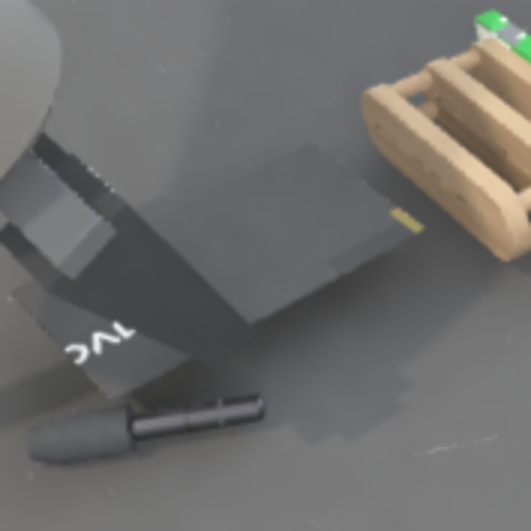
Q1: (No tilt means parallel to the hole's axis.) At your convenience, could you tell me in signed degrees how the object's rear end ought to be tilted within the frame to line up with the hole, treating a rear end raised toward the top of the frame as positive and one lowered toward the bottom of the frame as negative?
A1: +2°
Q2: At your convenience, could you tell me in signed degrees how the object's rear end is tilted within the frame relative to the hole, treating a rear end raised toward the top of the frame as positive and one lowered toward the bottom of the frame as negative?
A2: -2°
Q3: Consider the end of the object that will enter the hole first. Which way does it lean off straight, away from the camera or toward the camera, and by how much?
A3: Away from the camera, 4°
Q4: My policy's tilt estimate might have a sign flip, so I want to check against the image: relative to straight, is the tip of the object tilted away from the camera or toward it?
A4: The tip is tilted away from the camera.
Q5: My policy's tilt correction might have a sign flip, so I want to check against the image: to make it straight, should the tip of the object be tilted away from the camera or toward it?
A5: The tip should be tilted toward the camera.
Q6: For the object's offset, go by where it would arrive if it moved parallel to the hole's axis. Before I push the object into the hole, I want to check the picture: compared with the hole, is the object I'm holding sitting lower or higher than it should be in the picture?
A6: higher
